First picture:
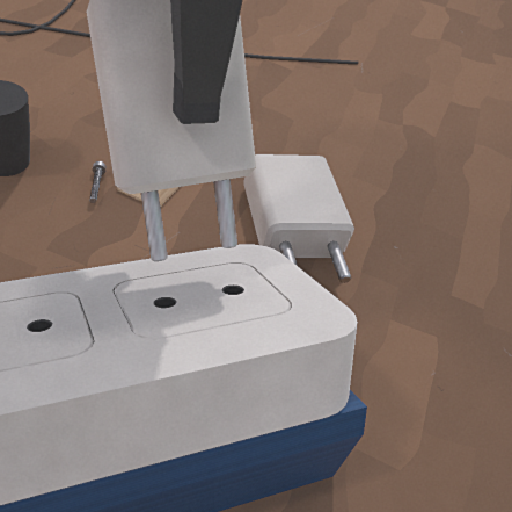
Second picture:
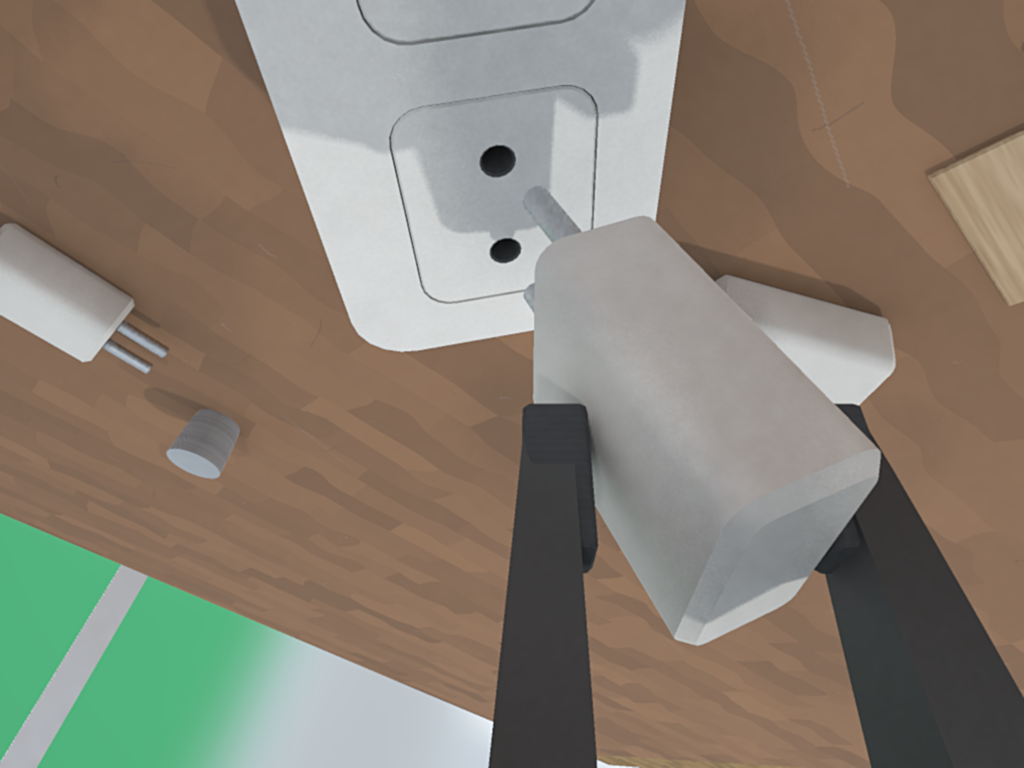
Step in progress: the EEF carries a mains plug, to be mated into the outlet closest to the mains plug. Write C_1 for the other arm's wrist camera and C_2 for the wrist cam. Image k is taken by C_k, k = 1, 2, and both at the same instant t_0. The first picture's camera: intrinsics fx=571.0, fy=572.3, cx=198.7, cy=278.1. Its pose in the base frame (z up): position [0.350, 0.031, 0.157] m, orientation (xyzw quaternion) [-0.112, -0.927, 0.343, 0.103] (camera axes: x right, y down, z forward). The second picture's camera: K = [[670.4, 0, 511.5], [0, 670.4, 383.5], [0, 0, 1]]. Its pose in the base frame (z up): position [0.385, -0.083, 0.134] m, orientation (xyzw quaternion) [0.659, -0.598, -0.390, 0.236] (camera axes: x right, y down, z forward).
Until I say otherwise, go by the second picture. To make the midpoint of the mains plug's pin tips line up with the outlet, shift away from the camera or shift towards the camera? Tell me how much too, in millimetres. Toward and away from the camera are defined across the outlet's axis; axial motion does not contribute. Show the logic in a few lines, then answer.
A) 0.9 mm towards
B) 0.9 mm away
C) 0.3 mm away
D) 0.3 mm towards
The second picture: tip at x=533, y=246, outlet at x=501, y=209
The first picture: tip at x=195, y=253, outlet at x=199, y=296
Let g be the gap along the axis, d the offset away from the second picture's camera, and s the offset to the right in the second picture
s ≈ 3.4 mm
In the second picture it looks 7.2 mm out along the axis: 0.62 g + 0.79 d - 0.02 s = 7.2
In the first picture it looks 11.0 mm out along the axis: 0.89 g + 0.22 d + 0.41 s = 11.0
Solving: g = 10.6 mm, d = 0.9 mm
Answer: A
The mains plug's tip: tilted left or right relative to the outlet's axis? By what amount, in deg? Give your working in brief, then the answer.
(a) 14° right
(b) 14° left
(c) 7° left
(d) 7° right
Tip at x=533, y=246
50 mm back along its center line: x=708, y=481
If it were straight, that would be at x=617, y=516
The difference has a component of 98.5 px right
At about 8.41 px/mm, that's 98.5 / 8.41 = 11.7 mm
Its rear end leans asin(11.7 / 50) = 14° that way, so its tip points left
Answer: b
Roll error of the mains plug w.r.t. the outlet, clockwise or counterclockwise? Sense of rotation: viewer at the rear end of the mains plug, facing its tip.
Clockwise
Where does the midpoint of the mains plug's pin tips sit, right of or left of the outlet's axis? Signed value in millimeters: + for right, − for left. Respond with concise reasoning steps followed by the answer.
Tip at x=533, y=246, outlet at x=501, y=209
Gap along the axis ≈ 10.7 mm
Pushed straight in, it lands at x=521, y=207
Its miss has a component of 19.4 px right
Scale that way ≈ 5.74 px/mm
Offset = 19.4 / 5.74 = 3.4 mm
Answer: 3.4
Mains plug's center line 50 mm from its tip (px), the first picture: x=167, y=49
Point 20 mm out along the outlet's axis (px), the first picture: x=197, y=224
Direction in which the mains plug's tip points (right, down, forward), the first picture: [0.13, 0.96, 0.24]
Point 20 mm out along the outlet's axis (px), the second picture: x=523, y=287
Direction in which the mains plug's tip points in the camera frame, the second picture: [-0.40, -0.69, 0.61]
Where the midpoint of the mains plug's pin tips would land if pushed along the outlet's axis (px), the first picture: x=196, y=290
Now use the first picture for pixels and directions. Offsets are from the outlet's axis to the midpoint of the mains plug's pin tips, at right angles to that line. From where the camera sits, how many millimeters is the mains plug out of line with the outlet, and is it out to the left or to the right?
0.9 mm, to the left
